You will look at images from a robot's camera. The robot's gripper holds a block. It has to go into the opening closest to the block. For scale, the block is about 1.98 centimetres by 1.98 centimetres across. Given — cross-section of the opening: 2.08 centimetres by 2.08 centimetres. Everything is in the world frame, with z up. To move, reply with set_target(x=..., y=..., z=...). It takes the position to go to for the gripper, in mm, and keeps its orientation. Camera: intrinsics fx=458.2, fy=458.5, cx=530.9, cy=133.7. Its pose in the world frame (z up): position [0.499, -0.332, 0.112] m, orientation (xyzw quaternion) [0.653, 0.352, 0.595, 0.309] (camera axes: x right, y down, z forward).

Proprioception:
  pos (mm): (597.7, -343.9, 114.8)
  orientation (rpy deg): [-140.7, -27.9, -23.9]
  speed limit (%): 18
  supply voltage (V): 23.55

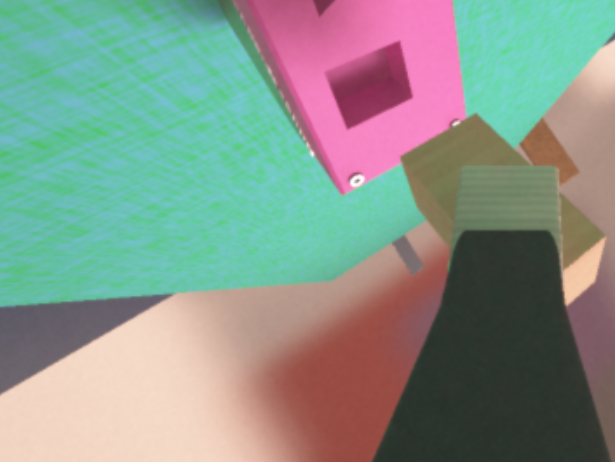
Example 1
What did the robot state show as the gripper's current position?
(597.7, -343.9, 114.8)

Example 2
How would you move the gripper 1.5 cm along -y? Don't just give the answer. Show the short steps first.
Now at (597.7, -343.9, 114.8)
Move by (0.0, -15.0, 0.0)
x: 597.7 + 0.0 = 597.7
y: -343.9 - 15.0 = -358.9
z: 114.8 + 0.0 = 114.8
So: set_target(x=597.7, y=-358.9, z=114.8)

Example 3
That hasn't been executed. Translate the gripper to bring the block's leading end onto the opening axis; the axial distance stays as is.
set_target(x=596.7, y=-344.6, z=114.5)
